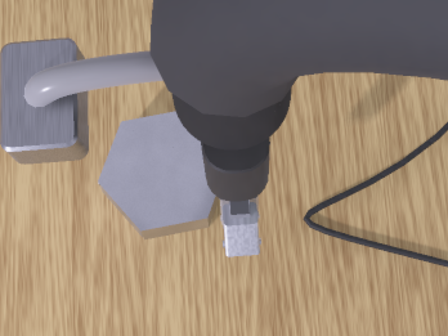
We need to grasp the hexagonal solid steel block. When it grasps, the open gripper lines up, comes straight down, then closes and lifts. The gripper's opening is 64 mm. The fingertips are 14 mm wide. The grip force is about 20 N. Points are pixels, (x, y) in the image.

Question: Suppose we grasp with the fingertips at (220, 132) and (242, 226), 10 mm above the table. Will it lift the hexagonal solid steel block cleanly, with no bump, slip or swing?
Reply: No.
